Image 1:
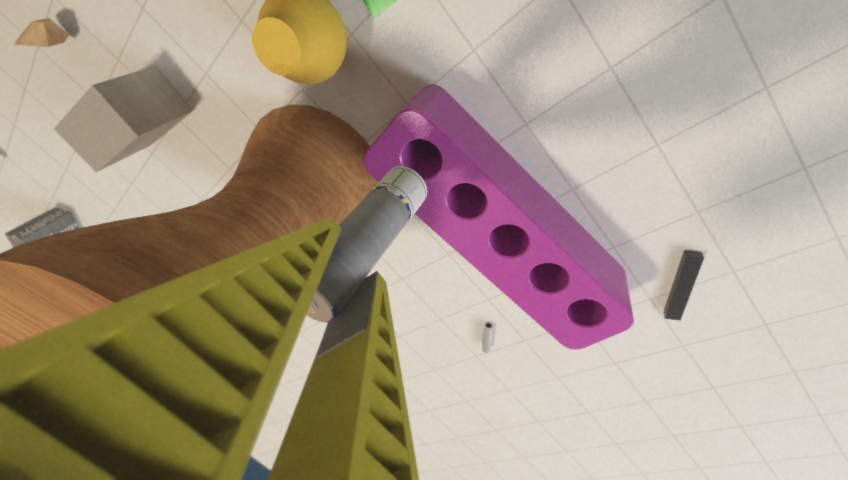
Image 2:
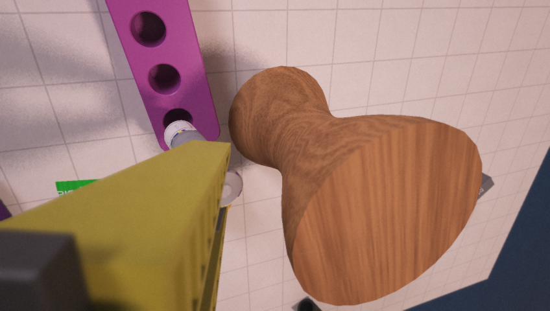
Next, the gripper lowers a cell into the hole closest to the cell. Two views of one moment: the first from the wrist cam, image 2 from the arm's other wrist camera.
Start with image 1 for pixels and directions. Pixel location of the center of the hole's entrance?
(420, 159)

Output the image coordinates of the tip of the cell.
(407, 185)

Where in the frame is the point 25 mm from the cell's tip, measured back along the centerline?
(375, 222)

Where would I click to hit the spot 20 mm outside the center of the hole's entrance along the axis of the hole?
(407, 180)

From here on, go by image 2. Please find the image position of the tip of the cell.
(179, 134)

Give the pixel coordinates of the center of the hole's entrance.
(178, 122)

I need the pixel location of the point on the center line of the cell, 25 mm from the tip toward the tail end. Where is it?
(193, 151)

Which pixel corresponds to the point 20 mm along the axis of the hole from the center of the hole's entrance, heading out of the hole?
(180, 133)

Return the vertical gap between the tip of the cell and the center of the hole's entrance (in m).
0.0238

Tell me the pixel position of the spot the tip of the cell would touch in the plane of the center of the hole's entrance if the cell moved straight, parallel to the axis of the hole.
(177, 121)

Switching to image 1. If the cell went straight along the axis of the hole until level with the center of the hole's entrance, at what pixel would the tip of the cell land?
(423, 160)

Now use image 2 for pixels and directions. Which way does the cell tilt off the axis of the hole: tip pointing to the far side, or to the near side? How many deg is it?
1° to the near side

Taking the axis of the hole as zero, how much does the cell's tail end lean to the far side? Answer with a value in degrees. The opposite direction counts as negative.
1

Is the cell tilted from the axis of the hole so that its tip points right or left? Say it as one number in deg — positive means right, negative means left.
-12

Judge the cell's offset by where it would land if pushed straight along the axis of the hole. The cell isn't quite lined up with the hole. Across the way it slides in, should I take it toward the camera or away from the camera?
away

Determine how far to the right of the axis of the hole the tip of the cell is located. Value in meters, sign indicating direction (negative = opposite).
-0.0006
